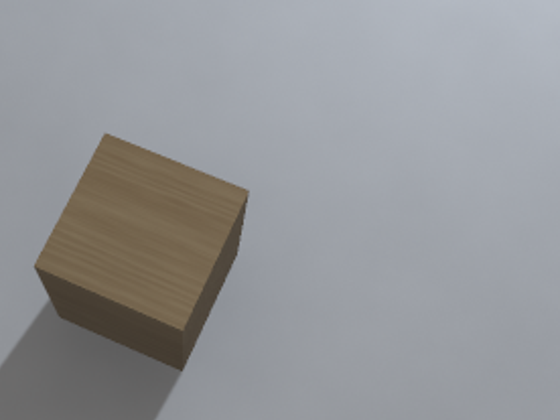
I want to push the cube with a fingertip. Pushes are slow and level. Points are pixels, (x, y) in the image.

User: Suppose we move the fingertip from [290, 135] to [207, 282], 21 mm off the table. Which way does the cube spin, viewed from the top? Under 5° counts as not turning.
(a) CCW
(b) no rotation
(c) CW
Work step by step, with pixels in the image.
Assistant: In the image, it goes mostly down.
The center of mass is at [146, 259].
The push's line passes right of the center of mass.
Pushing down, right of the center of mass, turns it clockwise.
Answer: c
